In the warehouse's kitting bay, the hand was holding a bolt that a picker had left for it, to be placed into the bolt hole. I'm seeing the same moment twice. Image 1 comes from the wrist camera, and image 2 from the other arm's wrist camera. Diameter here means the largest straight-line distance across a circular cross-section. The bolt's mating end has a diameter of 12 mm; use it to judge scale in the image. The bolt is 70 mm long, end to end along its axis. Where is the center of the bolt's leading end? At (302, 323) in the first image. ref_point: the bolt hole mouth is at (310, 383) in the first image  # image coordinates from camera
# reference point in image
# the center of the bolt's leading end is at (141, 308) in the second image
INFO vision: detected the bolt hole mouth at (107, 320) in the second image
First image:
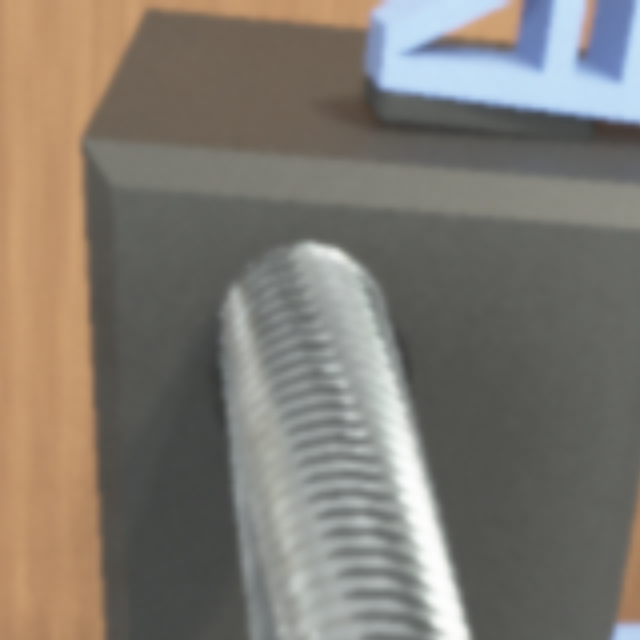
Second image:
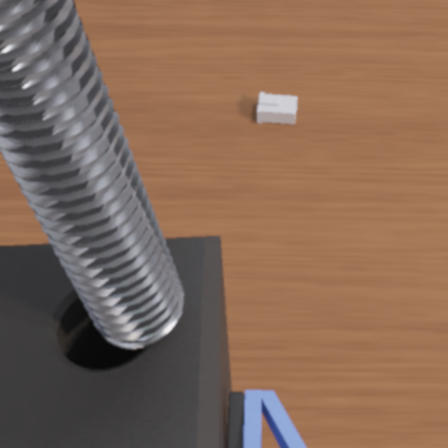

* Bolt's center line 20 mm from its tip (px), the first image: (328, 467)
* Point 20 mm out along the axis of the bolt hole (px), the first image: (308, 493)
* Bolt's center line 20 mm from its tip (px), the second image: (97, 213)
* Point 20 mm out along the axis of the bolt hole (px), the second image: (81, 211)
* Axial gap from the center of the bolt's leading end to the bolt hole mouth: 1.0 mm
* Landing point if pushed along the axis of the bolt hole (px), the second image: (142, 313)
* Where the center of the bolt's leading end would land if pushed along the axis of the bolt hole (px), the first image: (303, 319)
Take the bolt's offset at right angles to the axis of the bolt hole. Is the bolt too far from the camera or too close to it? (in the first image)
Too close to the camera, by 4.6 mm.
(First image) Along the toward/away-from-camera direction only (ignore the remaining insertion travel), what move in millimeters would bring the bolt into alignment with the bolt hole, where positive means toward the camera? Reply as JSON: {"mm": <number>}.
{"mm": -4.6}
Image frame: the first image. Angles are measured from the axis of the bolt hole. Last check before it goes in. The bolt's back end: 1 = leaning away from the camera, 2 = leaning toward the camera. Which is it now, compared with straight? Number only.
1
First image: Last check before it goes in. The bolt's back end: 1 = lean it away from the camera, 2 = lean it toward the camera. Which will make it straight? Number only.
2
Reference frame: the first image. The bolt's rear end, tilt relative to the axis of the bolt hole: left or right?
Right
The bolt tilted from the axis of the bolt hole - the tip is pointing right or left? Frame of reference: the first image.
Left
